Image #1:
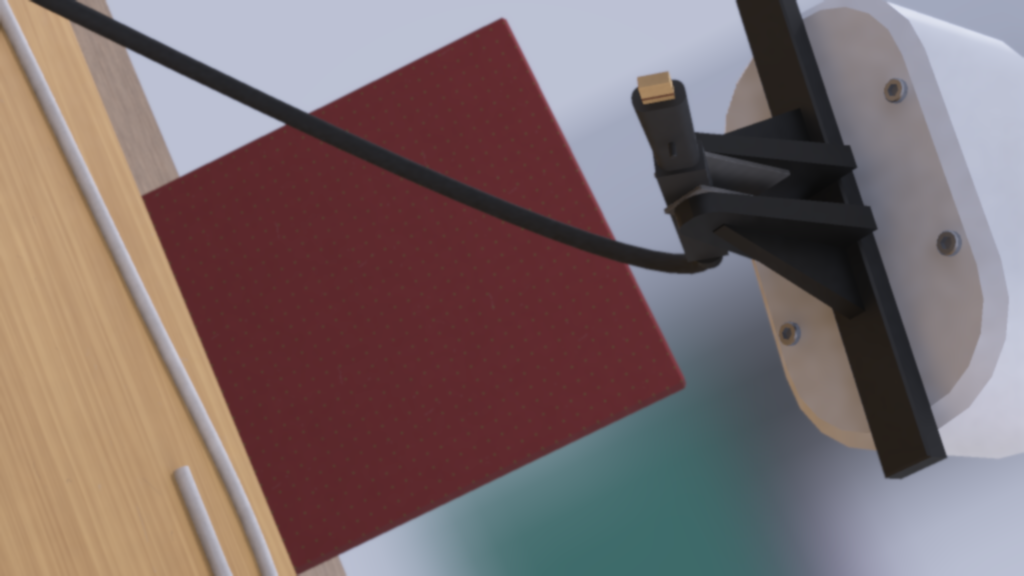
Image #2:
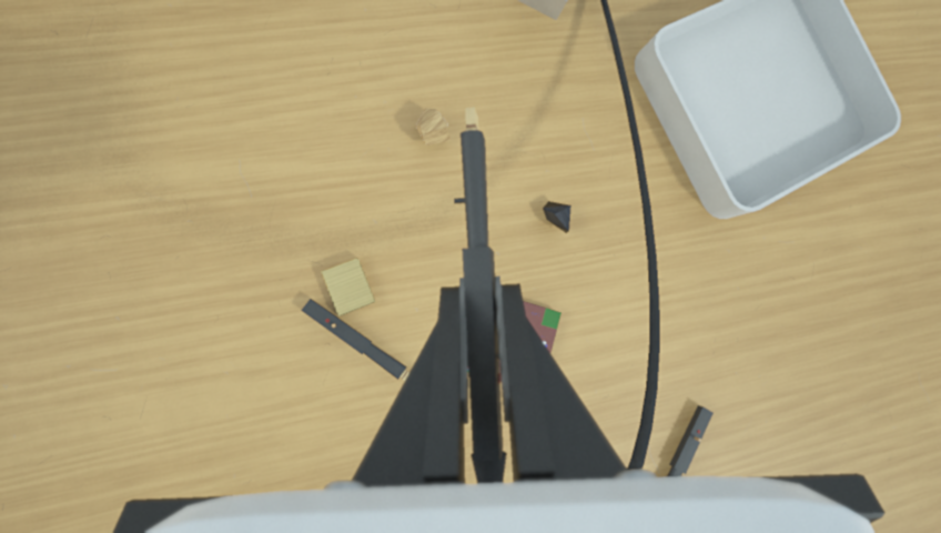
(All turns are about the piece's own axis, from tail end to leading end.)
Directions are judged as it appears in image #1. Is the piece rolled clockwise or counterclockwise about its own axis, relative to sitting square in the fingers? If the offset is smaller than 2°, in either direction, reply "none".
clockwise

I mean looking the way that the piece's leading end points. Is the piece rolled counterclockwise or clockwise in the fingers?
counterclockwise

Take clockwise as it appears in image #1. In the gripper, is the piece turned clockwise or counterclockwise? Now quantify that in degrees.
clockwise, 7°

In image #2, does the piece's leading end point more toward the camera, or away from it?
away
